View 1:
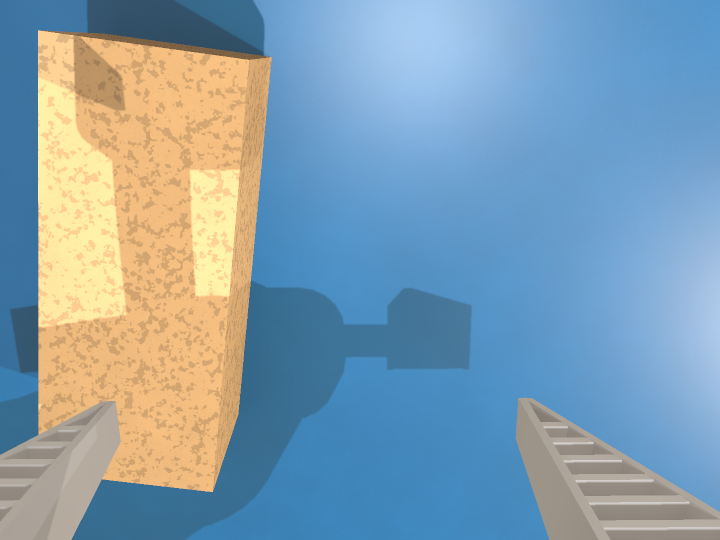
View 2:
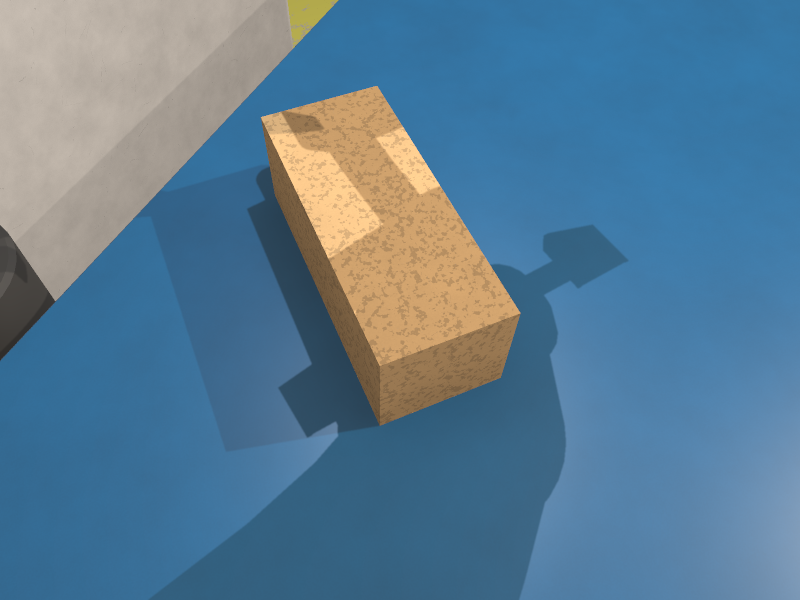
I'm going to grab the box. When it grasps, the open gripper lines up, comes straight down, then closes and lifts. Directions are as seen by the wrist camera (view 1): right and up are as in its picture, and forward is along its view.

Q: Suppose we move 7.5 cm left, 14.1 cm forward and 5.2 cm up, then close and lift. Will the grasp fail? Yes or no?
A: No
